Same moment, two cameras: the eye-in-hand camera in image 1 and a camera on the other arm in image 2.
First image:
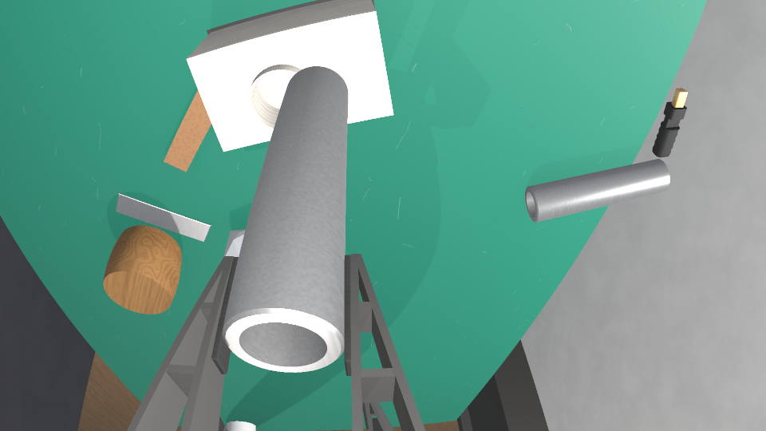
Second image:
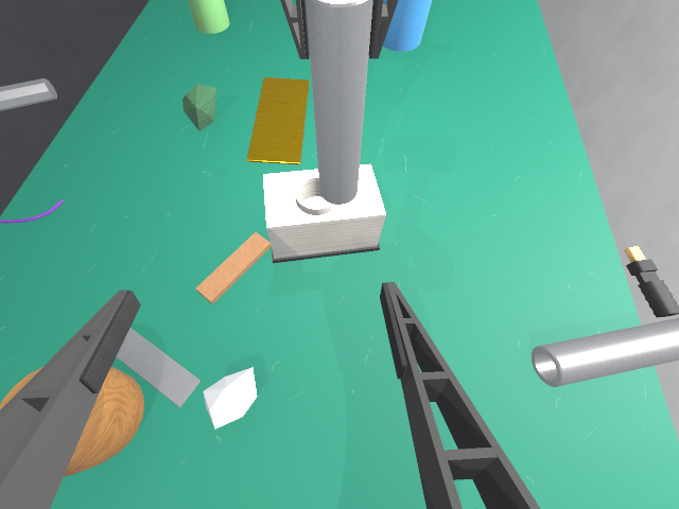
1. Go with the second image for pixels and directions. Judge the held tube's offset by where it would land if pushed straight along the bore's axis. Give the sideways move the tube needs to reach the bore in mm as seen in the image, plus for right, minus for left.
-18.1 mm
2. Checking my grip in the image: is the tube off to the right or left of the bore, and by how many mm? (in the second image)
Right, 18.1 mm
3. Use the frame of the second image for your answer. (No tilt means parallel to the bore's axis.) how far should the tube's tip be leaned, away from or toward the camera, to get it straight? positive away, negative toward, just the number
-2°
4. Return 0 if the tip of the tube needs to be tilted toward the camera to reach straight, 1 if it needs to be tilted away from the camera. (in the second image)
0
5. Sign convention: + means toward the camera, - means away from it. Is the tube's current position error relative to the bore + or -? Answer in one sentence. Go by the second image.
The error is -.
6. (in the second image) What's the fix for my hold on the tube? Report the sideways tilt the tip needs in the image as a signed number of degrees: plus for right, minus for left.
-3°
